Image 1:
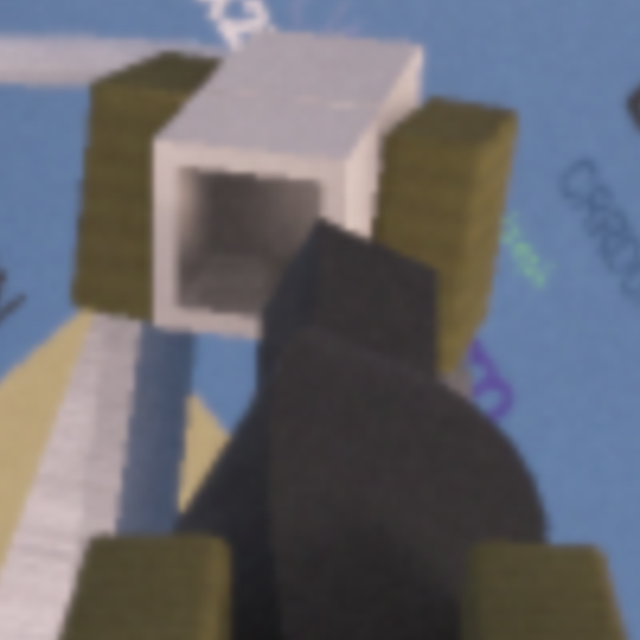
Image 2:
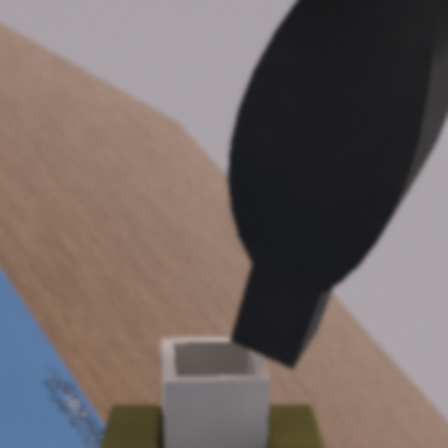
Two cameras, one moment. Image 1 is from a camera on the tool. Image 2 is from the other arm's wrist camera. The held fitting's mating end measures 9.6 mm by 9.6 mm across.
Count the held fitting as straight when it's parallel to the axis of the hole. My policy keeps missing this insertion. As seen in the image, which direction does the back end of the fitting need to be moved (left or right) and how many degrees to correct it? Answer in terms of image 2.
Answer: Left, 12 degrees

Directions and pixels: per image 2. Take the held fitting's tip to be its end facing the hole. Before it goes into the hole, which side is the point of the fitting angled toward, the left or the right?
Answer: It's angled toward the left.

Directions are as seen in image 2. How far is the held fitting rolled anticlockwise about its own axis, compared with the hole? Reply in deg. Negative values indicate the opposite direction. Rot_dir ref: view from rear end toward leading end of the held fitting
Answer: -26

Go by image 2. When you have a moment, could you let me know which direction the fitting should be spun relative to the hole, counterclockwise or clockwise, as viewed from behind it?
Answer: Counterclockwise

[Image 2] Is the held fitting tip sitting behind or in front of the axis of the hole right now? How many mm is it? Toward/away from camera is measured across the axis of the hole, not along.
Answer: in front, 0.3 mm

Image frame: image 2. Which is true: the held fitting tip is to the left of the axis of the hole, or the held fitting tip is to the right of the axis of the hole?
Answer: right

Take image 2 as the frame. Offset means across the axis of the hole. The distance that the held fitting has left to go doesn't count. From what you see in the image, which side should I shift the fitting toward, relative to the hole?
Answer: The left

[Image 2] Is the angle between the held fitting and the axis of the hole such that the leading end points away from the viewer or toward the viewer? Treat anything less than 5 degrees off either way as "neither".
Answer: away
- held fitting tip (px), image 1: [348, 288]
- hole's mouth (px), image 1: [247, 245]
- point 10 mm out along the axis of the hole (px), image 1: [216, 290]
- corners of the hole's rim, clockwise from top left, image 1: [176, 165], [322, 181], [316, 323], [174, 307]
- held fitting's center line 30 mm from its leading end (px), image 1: [340, 570]
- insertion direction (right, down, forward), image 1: [0.17, -0.48, 0.86]
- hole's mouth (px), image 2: [213, 358]
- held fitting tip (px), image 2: [273, 337]
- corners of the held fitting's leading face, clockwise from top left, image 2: [256, 307], [314, 333], [292, 369], [231, 341]
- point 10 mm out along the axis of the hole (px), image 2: [214, 290]
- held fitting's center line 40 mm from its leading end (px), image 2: [369, 49]
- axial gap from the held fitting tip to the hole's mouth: 3.5 mm
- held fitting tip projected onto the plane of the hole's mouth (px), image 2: [272, 360]
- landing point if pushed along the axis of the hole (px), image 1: [356, 272]
